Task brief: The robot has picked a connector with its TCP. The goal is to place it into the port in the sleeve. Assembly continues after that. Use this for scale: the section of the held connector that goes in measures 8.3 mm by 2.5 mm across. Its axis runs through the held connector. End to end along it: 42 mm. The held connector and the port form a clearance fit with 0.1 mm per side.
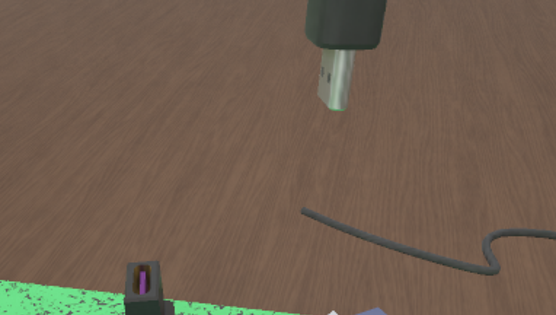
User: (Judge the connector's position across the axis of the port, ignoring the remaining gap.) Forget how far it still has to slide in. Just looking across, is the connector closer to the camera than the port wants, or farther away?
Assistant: farther away
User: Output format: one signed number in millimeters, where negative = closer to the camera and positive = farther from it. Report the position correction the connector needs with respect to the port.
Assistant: -2
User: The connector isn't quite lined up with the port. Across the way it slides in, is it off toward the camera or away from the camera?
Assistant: away
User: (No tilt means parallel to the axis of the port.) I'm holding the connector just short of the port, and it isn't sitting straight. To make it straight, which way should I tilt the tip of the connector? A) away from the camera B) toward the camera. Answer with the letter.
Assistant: A
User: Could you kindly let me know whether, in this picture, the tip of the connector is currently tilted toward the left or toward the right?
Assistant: The tip is tilted toward the left.
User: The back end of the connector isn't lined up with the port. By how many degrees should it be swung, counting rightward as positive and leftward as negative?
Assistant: -5°
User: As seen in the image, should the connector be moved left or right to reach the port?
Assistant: Left
